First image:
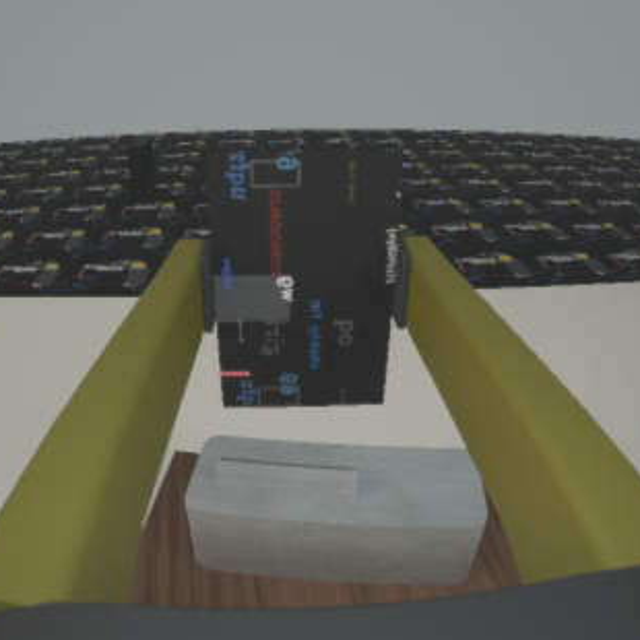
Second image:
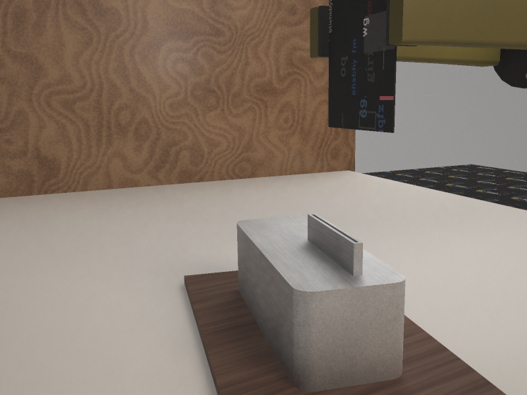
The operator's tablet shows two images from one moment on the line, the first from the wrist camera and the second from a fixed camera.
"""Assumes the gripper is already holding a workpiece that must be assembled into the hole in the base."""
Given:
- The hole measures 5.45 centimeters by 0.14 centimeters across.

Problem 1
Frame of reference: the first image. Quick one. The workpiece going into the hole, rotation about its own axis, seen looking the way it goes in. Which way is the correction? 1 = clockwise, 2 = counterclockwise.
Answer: 1

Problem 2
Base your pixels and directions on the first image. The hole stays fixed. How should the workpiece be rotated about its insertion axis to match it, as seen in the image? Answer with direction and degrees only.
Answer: clockwise 8 degrees

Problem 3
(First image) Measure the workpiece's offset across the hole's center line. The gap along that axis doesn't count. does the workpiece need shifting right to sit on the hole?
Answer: no

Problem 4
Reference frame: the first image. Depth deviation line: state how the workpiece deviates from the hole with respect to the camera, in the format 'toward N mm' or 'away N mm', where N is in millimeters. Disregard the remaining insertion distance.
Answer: toward 16.1 mm

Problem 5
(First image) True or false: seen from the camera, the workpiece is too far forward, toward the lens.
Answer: True

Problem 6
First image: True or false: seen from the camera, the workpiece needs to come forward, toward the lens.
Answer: False
